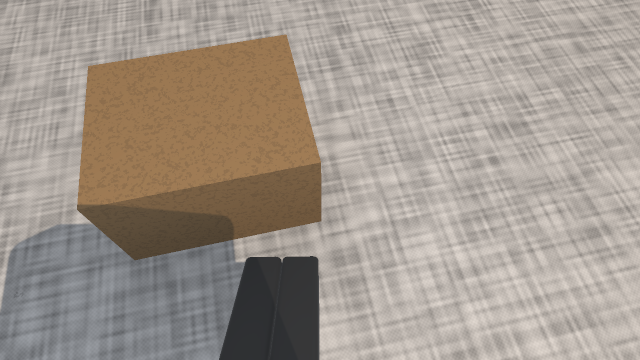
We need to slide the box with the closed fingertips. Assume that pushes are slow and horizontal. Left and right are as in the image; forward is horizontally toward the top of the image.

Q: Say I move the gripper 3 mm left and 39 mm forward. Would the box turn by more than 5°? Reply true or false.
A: true

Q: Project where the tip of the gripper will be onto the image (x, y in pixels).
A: (278, 159)

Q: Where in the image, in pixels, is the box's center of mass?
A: (210, 147)

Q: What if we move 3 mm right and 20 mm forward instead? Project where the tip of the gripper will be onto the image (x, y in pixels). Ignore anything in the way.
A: (297, 213)

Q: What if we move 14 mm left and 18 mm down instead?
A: (240, 301)
